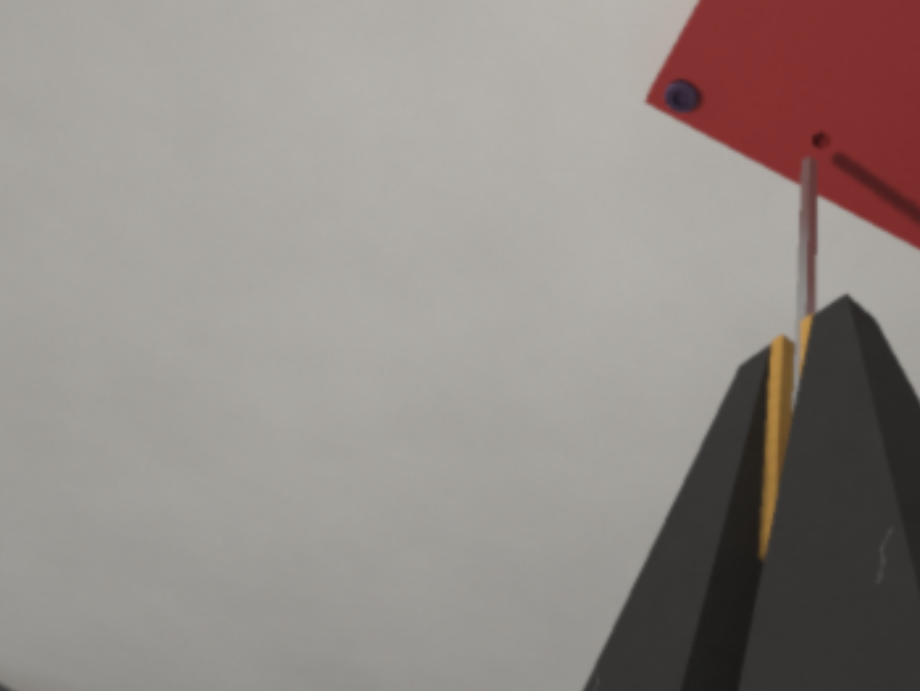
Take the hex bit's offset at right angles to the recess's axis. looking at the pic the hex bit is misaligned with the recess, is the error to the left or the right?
to the left
